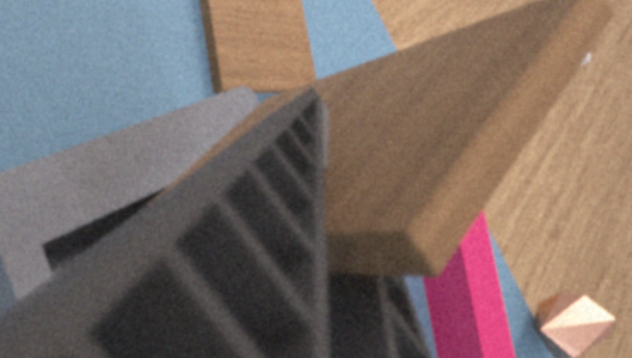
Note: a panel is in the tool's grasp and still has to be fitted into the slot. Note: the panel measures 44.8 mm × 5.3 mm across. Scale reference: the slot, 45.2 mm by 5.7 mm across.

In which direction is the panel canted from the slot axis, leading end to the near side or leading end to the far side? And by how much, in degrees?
10° to the far side
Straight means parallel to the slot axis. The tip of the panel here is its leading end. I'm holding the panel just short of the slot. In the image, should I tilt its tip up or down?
Down
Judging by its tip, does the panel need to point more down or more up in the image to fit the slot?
down
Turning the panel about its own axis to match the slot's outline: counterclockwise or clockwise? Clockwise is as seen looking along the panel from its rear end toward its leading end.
Clockwise
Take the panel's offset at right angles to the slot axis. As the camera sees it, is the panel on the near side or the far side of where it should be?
the far side
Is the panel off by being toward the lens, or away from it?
Away from the lens, 7.1 mm.
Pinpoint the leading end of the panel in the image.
(202, 171)
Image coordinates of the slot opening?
(147, 210)
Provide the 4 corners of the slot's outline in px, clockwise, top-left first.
(41, 244), (222, 161), (230, 183), (52, 273)
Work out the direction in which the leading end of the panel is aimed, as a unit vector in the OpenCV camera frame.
[-0.54, 0.23, 0.81]
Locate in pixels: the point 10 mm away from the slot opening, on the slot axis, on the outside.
(173, 204)
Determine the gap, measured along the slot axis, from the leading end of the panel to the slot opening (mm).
12.1
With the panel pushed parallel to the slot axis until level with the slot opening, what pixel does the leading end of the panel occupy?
(170, 181)
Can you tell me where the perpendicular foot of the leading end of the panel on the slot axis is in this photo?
(179, 202)
